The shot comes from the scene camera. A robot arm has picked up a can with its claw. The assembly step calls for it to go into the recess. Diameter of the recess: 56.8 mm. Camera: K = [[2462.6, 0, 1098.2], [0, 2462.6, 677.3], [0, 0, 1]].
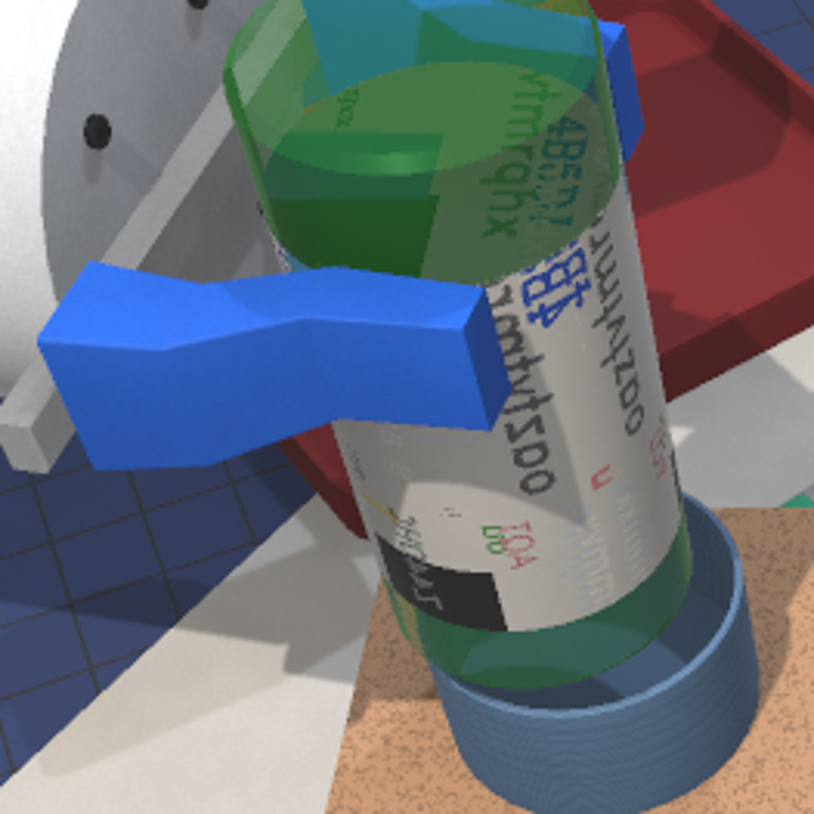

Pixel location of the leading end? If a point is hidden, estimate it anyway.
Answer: (544, 580)
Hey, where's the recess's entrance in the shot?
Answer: (579, 588)
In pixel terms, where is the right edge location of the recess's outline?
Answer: (731, 551)
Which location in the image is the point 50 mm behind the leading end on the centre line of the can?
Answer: (494, 379)
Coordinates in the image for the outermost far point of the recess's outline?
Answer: (551, 481)
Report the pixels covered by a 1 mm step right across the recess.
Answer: 5.6
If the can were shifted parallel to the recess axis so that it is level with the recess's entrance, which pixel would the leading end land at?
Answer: (551, 606)
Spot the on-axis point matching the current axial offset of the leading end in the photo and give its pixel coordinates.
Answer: (572, 561)
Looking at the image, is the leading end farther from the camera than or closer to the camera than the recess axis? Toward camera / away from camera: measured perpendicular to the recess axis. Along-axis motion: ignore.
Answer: Closer
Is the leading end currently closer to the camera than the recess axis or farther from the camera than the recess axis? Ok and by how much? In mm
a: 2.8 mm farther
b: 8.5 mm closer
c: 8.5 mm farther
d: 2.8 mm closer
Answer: d
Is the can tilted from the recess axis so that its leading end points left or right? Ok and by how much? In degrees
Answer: Left, 1°
